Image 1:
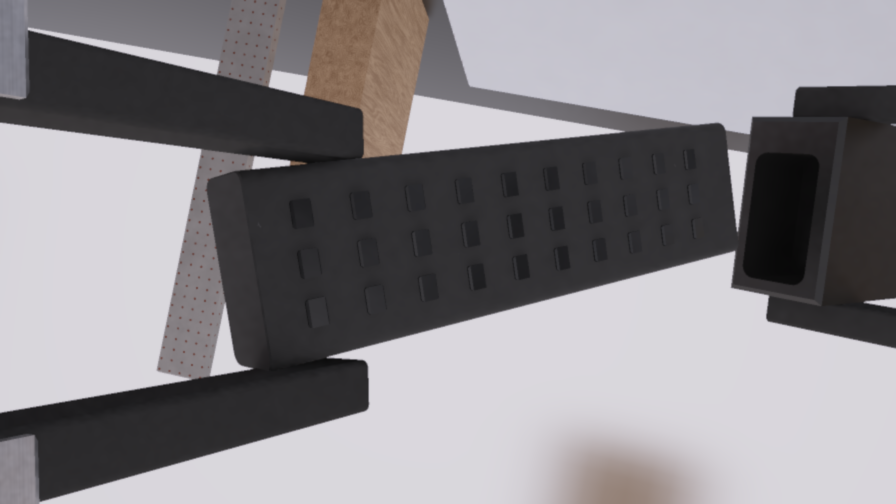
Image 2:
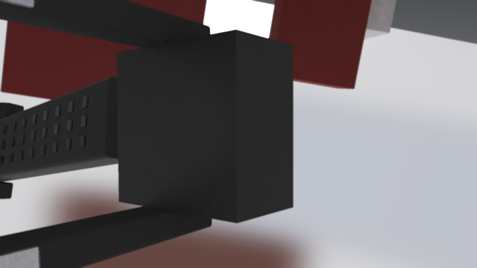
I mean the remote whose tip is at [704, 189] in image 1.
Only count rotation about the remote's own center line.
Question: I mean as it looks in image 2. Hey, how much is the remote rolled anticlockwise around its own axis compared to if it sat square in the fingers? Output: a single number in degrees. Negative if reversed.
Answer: -1
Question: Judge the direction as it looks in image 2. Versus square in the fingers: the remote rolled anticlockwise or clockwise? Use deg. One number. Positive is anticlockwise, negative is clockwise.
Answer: -1
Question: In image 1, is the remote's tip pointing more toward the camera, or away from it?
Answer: away
